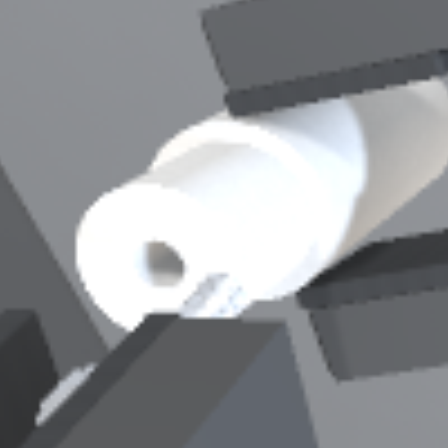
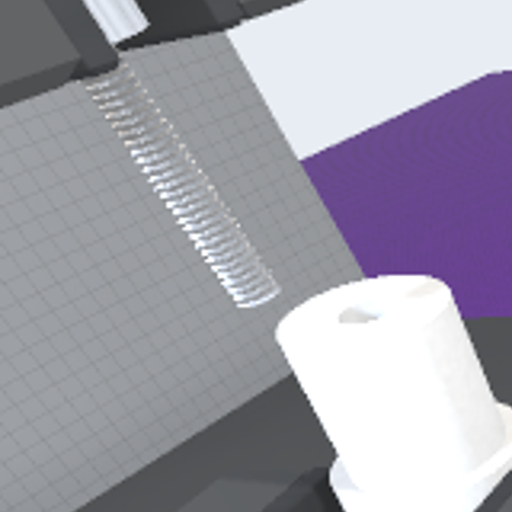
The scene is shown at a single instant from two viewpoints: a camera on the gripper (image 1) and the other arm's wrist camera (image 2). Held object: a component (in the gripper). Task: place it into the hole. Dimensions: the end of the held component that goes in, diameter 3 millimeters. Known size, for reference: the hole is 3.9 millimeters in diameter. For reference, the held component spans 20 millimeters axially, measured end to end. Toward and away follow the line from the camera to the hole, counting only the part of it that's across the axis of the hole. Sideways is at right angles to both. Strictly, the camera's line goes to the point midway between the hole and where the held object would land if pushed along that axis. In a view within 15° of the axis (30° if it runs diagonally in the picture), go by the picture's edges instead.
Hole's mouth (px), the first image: (159, 265)
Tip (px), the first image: (225, 287)
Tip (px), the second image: (260, 297)
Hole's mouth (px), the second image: (365, 312)
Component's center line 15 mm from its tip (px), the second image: (112, 84)
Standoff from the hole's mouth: 5.4 mm
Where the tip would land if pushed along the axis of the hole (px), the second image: (295, 363)
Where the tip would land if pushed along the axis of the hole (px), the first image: (258, 263)
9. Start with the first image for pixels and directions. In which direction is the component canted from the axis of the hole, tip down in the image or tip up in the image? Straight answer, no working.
Up
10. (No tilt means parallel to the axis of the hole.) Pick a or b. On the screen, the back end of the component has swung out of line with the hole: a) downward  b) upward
a
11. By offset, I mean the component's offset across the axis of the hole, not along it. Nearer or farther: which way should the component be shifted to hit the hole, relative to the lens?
Farther
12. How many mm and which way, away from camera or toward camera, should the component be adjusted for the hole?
6.5 mm away from the camera.
